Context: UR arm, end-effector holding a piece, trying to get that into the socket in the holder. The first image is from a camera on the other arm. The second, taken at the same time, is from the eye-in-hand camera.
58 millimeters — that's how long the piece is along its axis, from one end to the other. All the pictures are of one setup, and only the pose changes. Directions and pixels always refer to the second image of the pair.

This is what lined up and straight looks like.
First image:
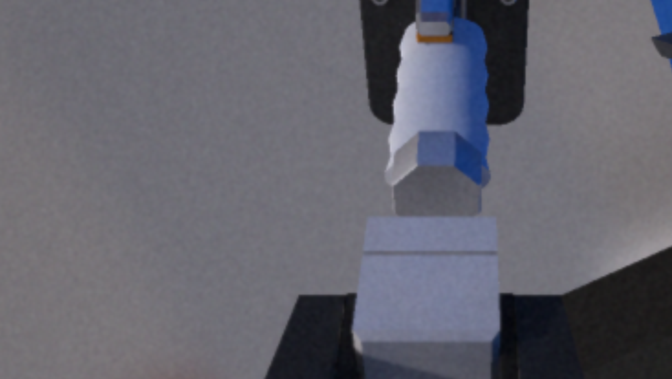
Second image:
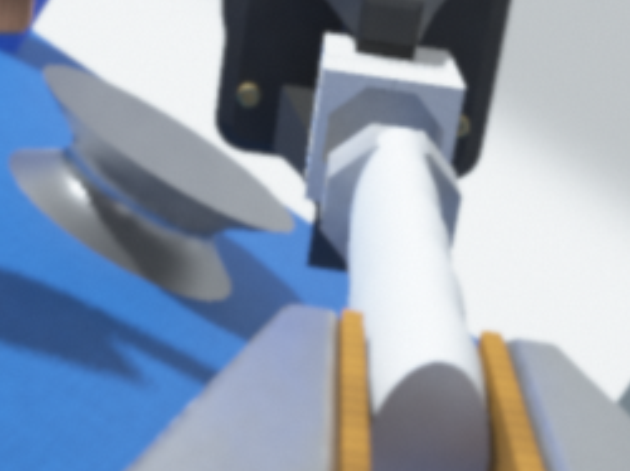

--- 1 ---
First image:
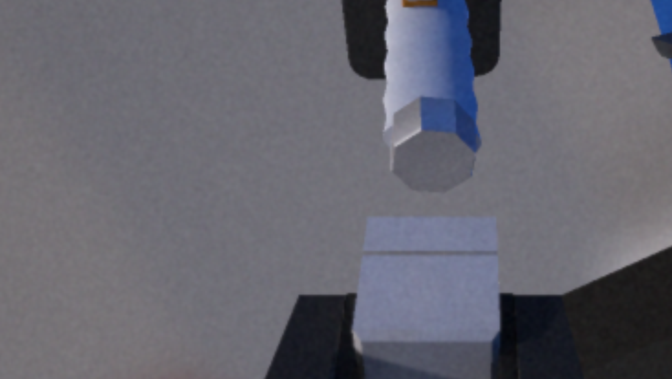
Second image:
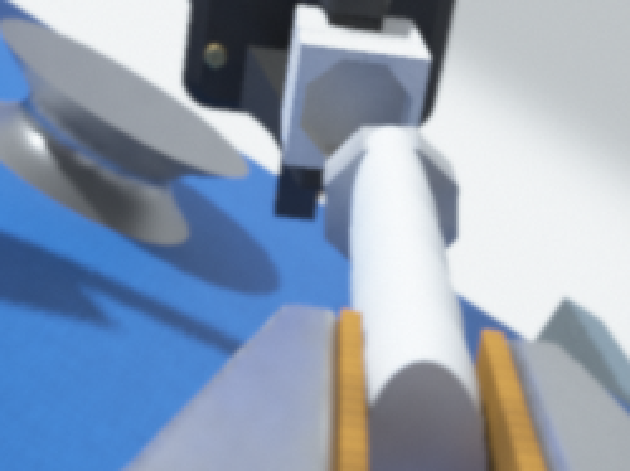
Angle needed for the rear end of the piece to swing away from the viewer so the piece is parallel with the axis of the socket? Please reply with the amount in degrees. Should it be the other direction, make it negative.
4
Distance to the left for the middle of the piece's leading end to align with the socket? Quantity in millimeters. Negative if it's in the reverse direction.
1.8
